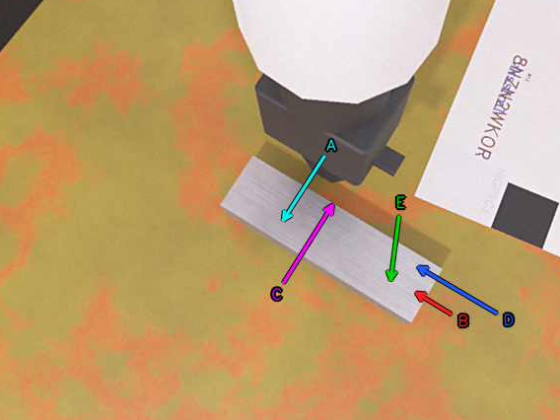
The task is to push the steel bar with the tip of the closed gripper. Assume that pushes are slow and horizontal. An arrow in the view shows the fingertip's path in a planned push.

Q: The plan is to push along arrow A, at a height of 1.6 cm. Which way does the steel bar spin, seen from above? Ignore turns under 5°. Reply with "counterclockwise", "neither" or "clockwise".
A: counterclockwise
